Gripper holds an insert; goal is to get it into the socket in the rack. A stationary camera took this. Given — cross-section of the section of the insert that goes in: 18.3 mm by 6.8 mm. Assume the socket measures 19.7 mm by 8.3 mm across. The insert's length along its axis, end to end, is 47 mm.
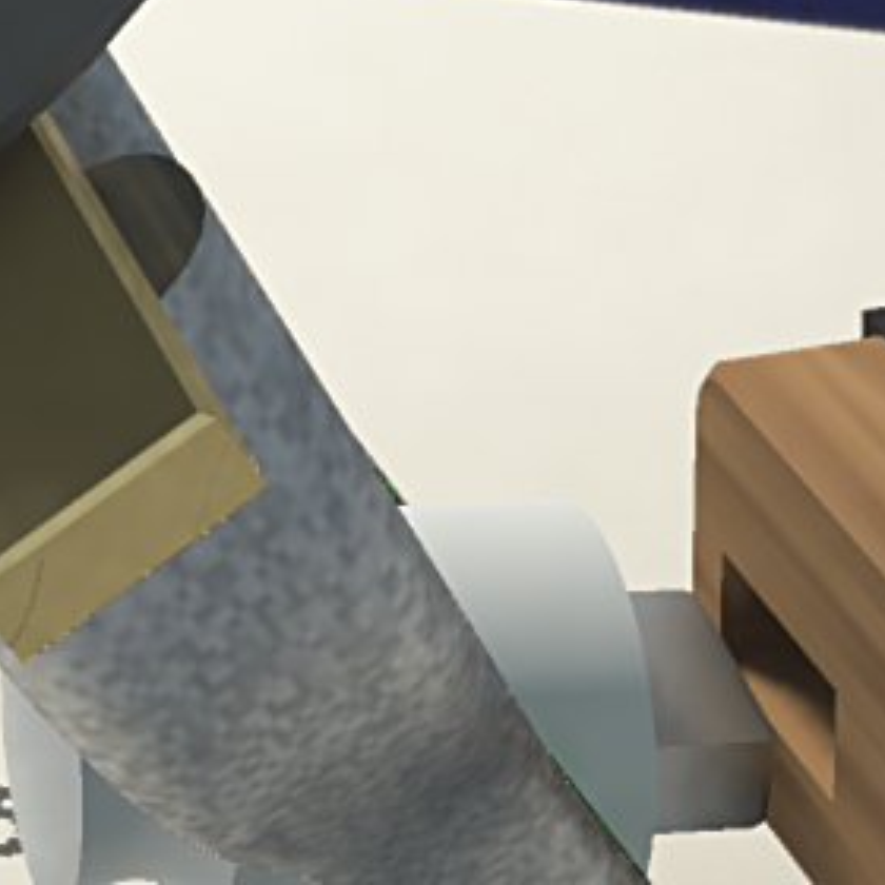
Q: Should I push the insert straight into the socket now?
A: No. Tilt the insert's back end 6° toward the bottom of the picture, pivoting on its leading end. Roll it 4° anticlockwise, as seen from its back end. Move the insert 1.6 mm toward the top of the picture and 3.7 mm nearer to the camera. Then slide it straight in.

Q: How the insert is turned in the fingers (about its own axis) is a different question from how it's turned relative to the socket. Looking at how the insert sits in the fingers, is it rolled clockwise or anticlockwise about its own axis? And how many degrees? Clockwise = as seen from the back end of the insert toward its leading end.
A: 0°

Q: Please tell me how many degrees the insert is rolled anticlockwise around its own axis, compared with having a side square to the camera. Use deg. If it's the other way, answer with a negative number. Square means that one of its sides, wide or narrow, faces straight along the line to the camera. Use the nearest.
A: -35

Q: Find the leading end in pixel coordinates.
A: (730, 706)

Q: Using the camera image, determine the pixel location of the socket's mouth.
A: (776, 673)

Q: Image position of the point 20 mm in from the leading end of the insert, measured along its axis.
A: (440, 721)

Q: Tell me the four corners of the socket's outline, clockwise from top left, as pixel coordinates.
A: (722, 549), (836, 691), (832, 802), (719, 657)

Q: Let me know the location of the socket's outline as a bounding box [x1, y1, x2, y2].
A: [719, 549, 836, 802]

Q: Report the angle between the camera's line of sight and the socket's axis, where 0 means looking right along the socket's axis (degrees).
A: 70

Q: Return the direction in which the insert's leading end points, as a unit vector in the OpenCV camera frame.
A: [0.97, -0.03, 0.24]

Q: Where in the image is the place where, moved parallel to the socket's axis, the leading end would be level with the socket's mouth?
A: (761, 700)
